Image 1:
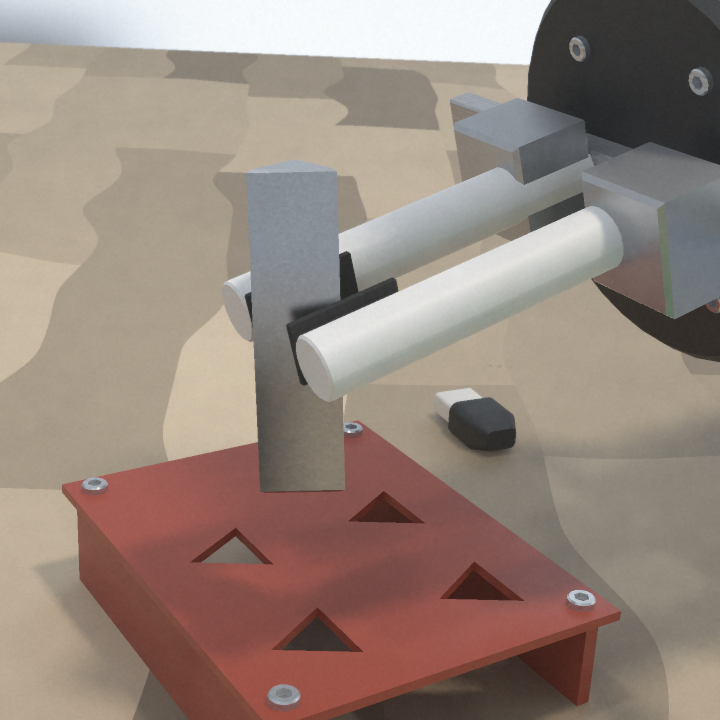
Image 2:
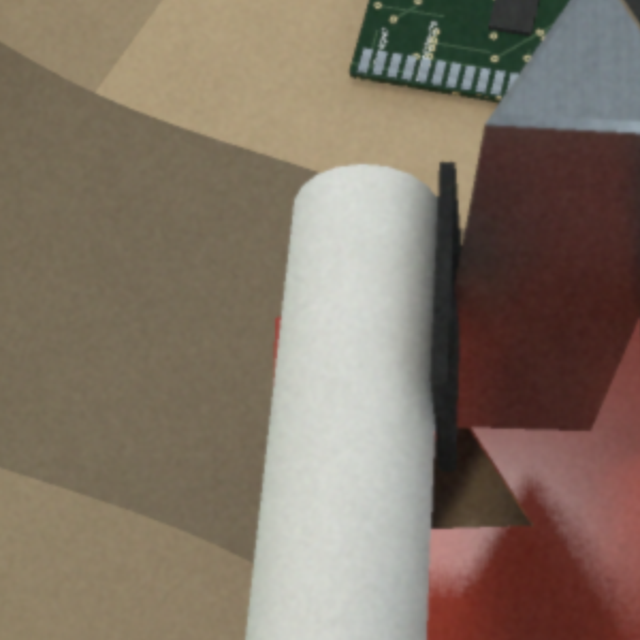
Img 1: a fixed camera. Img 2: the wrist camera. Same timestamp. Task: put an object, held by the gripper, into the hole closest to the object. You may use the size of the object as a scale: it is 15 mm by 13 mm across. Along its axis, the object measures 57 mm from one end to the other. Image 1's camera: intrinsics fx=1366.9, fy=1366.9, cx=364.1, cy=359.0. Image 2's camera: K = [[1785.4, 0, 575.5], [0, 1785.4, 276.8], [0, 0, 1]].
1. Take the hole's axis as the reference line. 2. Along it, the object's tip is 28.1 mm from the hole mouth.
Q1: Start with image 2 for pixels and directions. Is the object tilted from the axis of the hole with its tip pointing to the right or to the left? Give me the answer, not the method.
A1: left
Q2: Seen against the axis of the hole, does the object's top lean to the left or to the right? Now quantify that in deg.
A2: right, 7°
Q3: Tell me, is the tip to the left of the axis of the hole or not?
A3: no
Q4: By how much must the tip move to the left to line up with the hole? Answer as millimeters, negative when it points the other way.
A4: 6.5
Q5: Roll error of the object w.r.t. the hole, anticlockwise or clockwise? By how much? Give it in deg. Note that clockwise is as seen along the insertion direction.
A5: clockwise, 1°
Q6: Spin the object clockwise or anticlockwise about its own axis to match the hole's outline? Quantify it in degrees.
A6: anticlockwise, 1°
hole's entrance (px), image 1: (317, 635)
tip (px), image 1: (303, 484)
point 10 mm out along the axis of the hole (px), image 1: (319, 588)
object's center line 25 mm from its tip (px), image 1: (298, 350)
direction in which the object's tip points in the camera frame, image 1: [0.02, 0.96, 0.27]
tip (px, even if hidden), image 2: (509, 387)
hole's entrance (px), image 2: (455, 485)
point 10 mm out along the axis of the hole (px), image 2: (450, 455)
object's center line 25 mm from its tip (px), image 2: (541, 275)
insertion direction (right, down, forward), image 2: [-0.01, 0.41, 0.91]
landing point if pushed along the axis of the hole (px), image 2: (516, 480)
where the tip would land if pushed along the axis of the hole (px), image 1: (298, 618)
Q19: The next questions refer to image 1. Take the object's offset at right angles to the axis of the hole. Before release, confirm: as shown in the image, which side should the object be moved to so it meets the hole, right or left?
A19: Right
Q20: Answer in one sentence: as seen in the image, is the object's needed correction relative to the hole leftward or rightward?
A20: Its needed correction is rightward.
